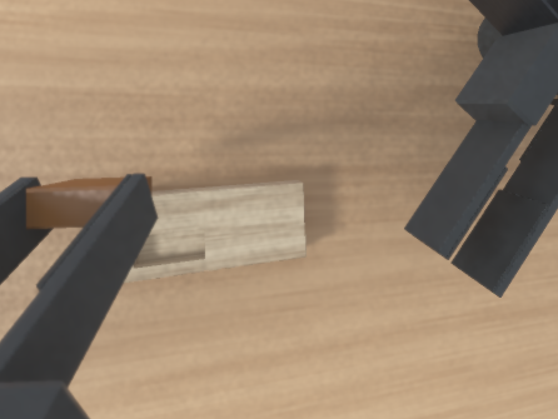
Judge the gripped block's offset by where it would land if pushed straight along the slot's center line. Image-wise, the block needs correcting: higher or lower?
Lower
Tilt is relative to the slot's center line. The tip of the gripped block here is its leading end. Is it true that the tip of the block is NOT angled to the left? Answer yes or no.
yes
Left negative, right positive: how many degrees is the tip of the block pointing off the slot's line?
12.6°
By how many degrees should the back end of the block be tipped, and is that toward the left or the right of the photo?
12.6°, toward the right.
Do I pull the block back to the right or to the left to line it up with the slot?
right
